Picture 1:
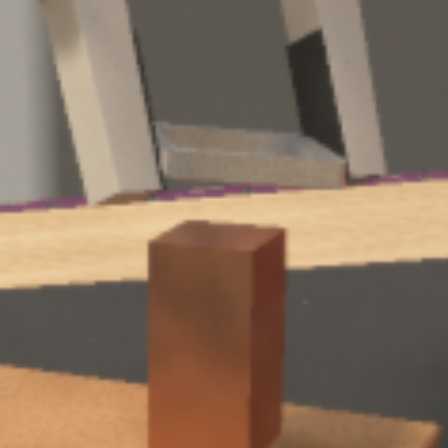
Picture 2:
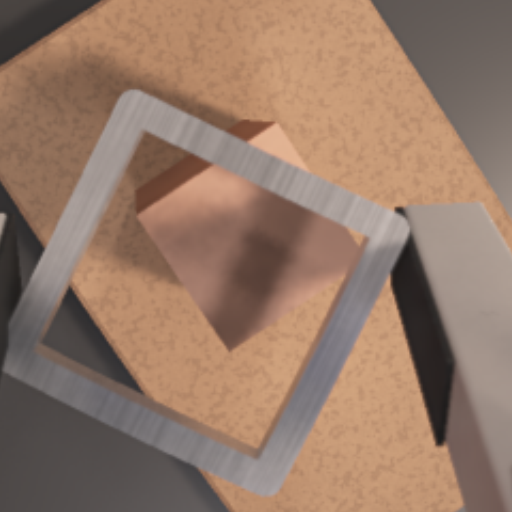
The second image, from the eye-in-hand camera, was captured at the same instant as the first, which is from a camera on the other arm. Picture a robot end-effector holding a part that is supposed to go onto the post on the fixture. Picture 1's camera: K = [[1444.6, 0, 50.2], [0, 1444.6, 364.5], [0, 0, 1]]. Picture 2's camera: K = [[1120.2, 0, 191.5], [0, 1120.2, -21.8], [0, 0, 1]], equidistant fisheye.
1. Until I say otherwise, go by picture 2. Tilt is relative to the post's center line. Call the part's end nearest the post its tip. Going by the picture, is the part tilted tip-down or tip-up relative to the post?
tip-down
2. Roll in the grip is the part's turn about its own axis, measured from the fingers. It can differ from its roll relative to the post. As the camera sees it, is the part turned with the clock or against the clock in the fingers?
with
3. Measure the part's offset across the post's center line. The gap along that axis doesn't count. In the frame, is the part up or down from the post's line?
It's down from the line in the frame.
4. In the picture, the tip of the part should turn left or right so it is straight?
left
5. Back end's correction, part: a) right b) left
a
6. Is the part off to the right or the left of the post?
It's off to the left.
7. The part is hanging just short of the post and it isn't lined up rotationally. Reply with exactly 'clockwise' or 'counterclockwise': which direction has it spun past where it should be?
counterclockwise
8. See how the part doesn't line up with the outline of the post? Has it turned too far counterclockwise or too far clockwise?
counterclockwise
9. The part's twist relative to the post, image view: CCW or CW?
CCW
